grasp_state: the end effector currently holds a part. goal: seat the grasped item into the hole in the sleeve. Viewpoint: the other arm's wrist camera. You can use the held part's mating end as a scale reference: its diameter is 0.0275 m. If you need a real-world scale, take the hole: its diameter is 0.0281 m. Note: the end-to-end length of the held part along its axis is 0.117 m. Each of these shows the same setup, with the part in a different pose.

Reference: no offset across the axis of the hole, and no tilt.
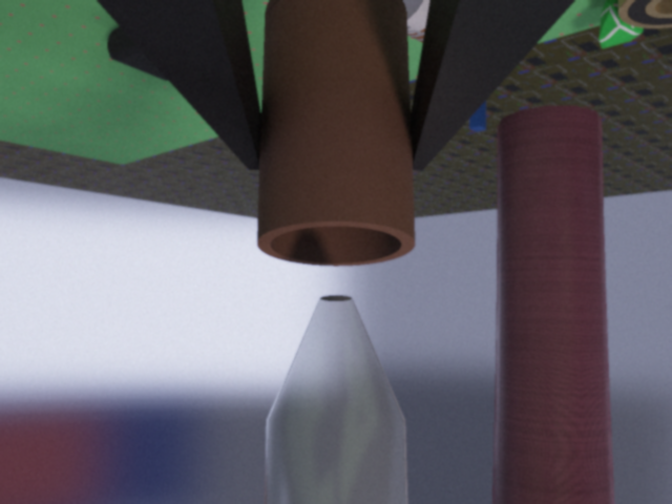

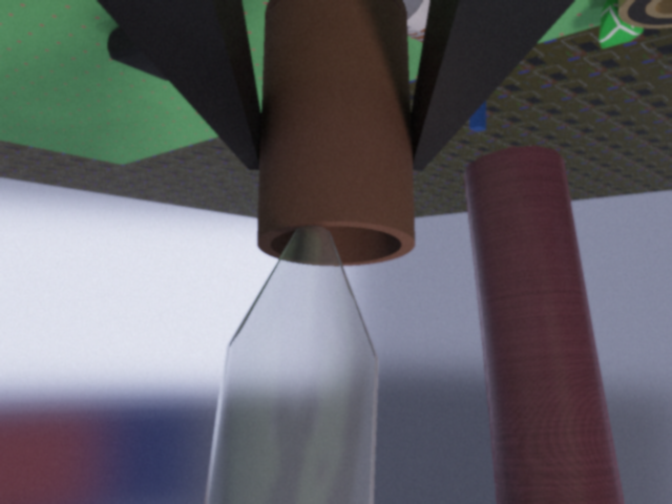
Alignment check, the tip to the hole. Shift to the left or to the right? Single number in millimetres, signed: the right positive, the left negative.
4.7

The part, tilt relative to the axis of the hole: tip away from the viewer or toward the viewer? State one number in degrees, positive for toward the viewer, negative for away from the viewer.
-8.2
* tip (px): (313, 233)
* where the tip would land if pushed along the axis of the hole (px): (313, 229)
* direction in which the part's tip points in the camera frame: [0.06, -0.91, 0.41]

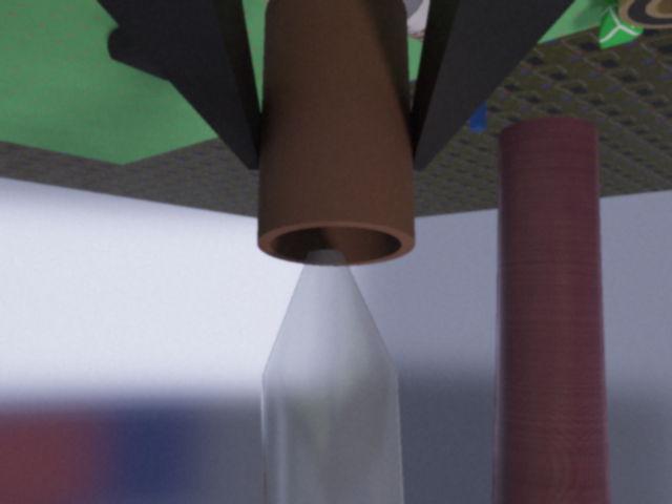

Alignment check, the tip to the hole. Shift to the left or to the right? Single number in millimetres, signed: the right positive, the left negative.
2.3

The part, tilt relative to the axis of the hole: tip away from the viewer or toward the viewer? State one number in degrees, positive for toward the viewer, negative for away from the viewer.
6.2
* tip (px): (325, 252)
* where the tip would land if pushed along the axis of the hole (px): (325, 243)
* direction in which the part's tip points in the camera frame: [-0.04, -0.99, 0.17]

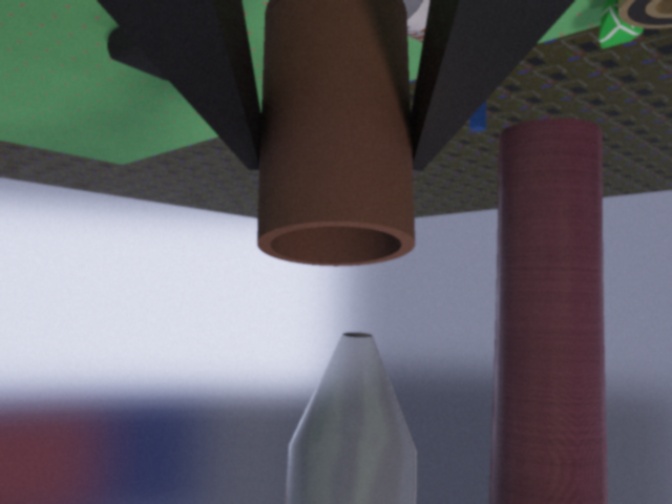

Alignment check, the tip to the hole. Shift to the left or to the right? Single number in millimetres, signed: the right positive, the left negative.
-4.6

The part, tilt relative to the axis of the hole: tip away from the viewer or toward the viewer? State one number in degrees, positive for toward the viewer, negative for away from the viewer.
-1.7
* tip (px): (357, 334)
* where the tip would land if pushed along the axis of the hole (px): (356, 263)
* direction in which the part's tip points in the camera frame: [0.05, -0.95, 0.30]

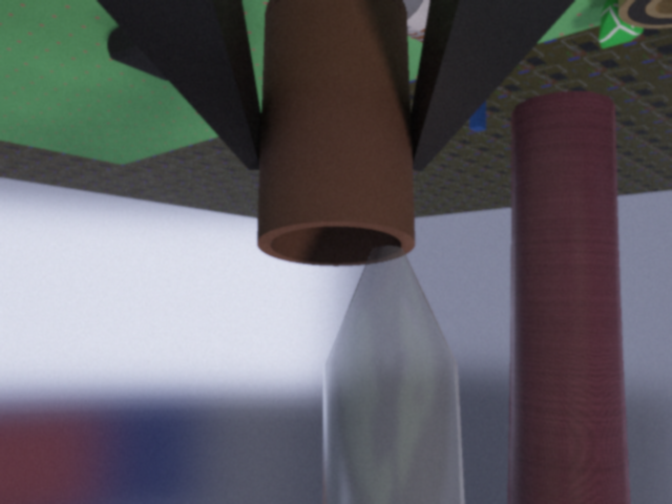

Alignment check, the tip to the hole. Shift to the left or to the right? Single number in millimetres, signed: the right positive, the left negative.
-11.1

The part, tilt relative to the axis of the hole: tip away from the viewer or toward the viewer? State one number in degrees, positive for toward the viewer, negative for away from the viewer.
0.1
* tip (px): (387, 250)
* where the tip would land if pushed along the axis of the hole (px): (387, 249)
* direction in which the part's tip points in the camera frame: [0.00, -0.96, 0.27]

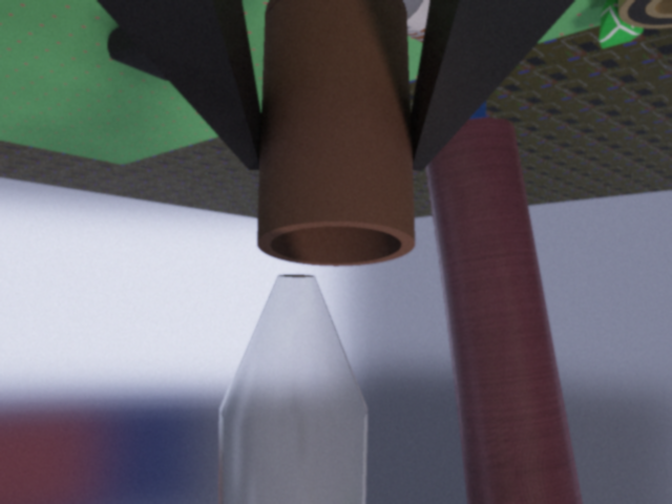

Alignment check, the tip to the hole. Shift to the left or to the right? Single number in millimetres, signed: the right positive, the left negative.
7.8

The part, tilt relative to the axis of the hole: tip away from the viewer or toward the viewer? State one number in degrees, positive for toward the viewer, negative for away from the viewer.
19.1
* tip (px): (296, 275)
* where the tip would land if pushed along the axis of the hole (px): (297, 221)
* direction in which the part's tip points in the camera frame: [0.02, -1.00, -0.06]

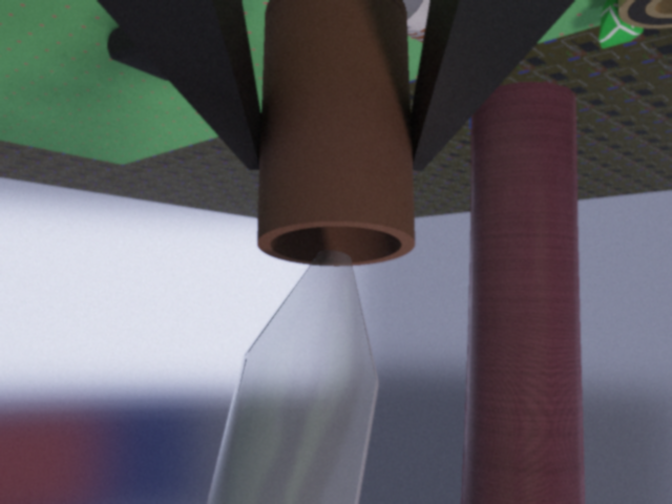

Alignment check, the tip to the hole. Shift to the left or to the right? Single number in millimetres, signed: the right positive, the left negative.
0.2

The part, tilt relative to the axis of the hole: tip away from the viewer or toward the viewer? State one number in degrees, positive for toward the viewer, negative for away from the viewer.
-4.2
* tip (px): (335, 256)
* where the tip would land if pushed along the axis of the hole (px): (335, 246)
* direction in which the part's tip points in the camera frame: [0.19, -0.92, 0.34]

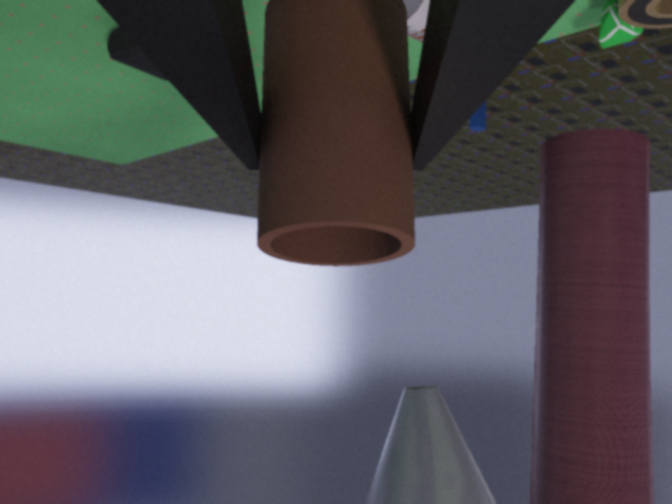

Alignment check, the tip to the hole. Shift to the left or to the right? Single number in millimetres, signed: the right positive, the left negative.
-17.3

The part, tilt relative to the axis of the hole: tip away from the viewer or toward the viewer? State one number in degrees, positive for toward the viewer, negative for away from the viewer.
-1.0
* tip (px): (421, 387)
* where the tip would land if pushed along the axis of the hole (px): (416, 251)
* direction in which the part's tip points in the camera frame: [-0.03, -0.96, 0.29]
